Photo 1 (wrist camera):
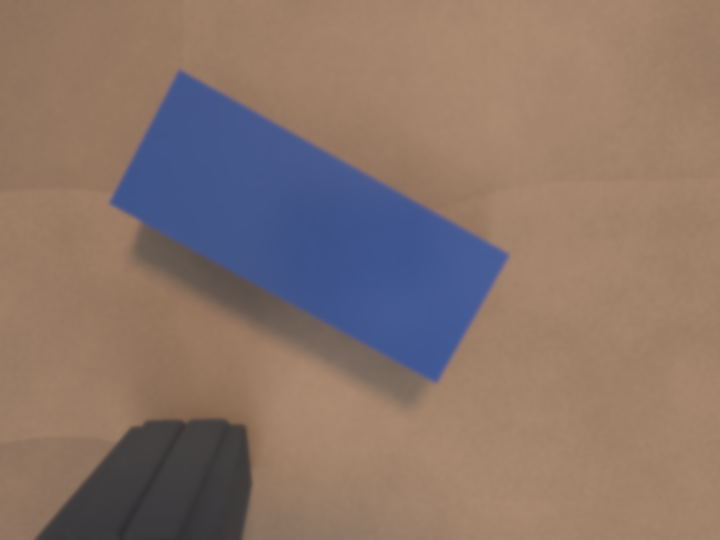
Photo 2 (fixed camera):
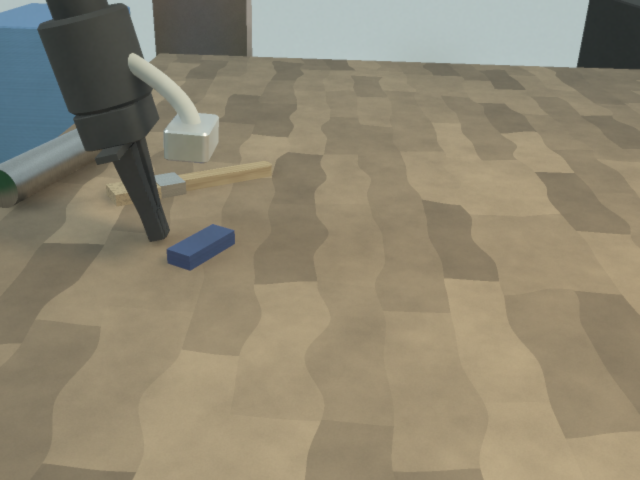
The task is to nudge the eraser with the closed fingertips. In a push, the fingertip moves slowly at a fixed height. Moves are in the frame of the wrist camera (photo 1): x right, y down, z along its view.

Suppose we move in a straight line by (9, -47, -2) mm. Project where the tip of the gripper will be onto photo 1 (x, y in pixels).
(241, 194)

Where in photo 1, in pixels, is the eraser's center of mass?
(314, 230)

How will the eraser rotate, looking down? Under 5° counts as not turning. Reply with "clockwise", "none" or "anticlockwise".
clockwise

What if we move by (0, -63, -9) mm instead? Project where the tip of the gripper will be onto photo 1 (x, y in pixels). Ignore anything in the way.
(172, 89)
